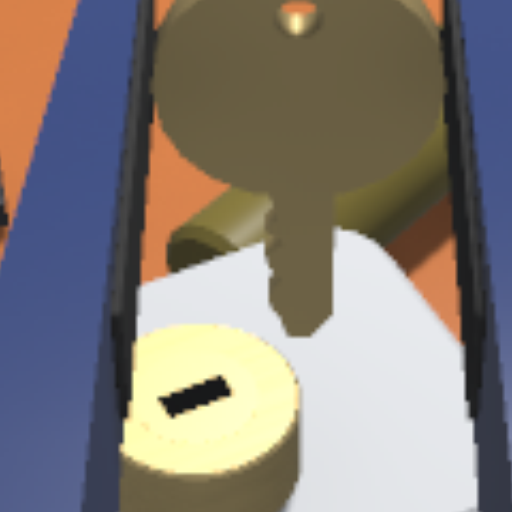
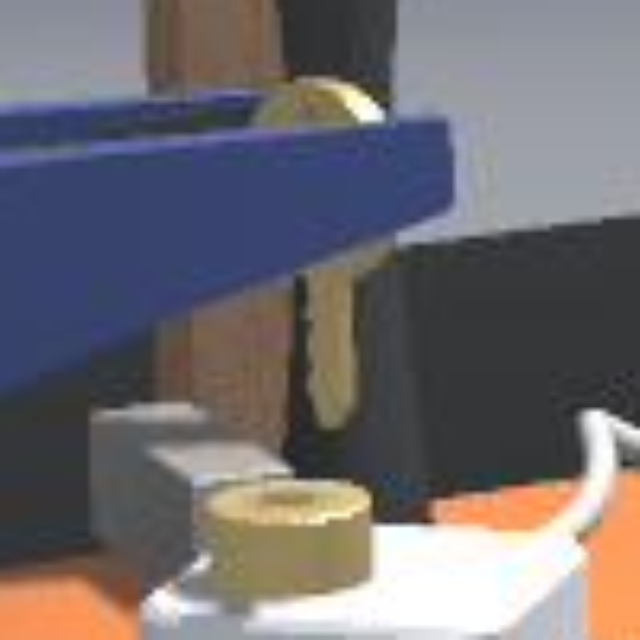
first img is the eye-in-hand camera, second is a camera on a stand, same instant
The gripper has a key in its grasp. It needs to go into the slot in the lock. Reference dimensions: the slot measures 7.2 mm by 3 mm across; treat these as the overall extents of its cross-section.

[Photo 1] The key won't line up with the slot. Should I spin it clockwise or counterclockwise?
Spin it 28° counterclockwise.

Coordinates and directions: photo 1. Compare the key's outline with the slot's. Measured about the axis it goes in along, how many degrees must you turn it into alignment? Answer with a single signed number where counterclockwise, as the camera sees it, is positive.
+28 degrees

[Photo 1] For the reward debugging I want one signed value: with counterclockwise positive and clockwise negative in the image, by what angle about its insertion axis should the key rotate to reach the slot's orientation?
28°

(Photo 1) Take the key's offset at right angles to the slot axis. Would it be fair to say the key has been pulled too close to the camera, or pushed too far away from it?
pulled

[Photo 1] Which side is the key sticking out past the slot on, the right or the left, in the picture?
right
